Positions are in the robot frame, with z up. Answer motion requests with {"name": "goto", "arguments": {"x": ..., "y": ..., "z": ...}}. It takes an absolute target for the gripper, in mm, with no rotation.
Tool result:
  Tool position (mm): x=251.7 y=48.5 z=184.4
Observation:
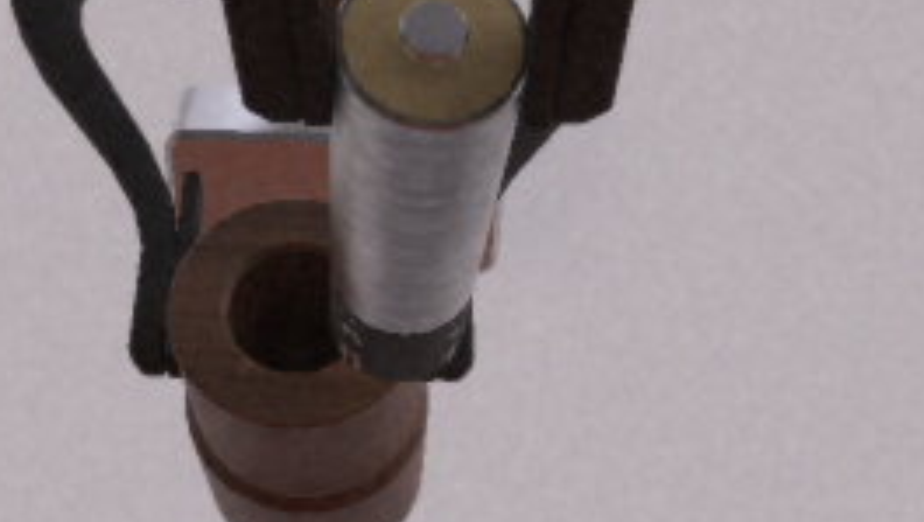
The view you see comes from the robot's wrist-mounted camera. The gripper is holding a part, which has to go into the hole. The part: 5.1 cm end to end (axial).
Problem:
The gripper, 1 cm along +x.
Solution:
{"name": "goto", "arguments": {"x": 261.7, "y": 48.5, "z": 184.4}}
